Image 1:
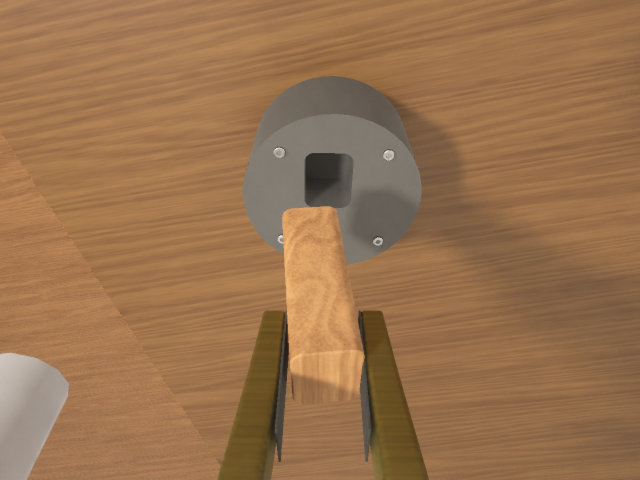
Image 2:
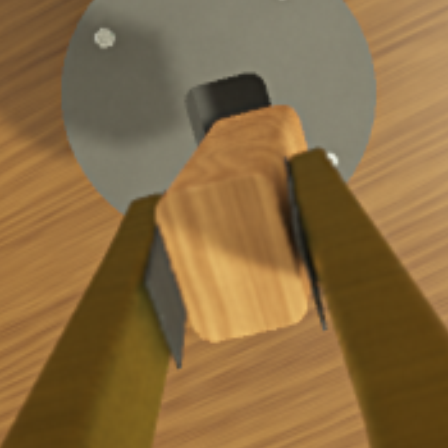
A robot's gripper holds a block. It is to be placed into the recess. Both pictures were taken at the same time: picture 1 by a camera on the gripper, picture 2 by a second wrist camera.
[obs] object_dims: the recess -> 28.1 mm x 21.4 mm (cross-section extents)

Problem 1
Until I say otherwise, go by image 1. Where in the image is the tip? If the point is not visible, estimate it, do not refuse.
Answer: [310, 234]
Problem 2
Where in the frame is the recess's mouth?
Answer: [328, 181]
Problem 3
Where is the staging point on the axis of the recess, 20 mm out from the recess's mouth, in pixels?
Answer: [328, 206]
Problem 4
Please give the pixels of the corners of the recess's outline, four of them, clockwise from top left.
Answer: [304, 152], [354, 153], [350, 208], [304, 207]
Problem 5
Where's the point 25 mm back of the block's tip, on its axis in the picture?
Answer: [315, 283]
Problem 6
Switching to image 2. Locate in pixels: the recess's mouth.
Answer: [235, 130]
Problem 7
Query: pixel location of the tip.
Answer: [266, 169]
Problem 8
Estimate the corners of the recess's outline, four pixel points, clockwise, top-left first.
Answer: [180, 90], [261, 68], [288, 169], [210, 189]
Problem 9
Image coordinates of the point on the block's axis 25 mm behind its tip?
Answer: [254, 200]
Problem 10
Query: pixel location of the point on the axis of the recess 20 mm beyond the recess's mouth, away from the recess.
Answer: [235, 153]
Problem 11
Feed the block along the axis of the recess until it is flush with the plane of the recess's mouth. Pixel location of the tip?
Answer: [262, 122]
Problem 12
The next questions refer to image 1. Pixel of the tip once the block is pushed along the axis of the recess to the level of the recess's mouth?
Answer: [312, 181]
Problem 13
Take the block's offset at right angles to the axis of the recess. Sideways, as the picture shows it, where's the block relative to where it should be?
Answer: Too far left
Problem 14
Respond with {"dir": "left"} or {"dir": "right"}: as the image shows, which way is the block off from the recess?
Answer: {"dir": "left"}
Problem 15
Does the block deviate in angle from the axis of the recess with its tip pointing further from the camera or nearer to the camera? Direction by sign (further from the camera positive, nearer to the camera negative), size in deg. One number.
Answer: -5.7
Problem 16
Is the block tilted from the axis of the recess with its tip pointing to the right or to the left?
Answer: left
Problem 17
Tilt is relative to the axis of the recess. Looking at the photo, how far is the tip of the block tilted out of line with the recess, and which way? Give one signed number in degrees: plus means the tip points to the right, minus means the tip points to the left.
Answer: -5.8°
